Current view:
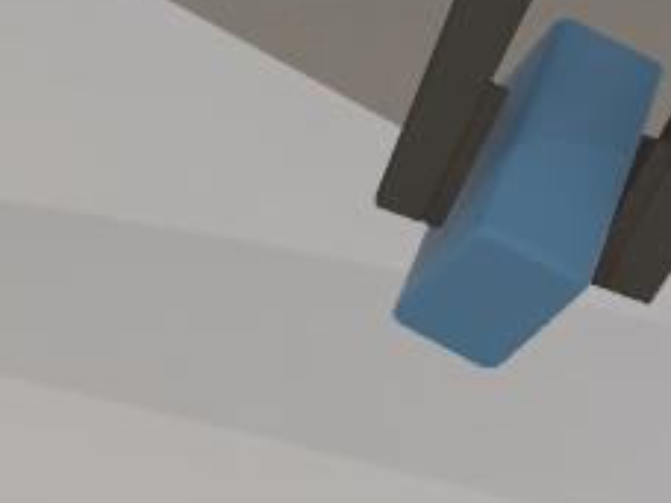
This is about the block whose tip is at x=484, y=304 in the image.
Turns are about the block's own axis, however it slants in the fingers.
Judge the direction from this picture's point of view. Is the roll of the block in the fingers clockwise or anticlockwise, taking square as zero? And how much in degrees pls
clockwise, 10 degrees

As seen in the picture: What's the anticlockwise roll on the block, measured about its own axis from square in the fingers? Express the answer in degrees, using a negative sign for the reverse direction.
-10

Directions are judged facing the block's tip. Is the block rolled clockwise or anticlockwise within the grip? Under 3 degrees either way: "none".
clockwise
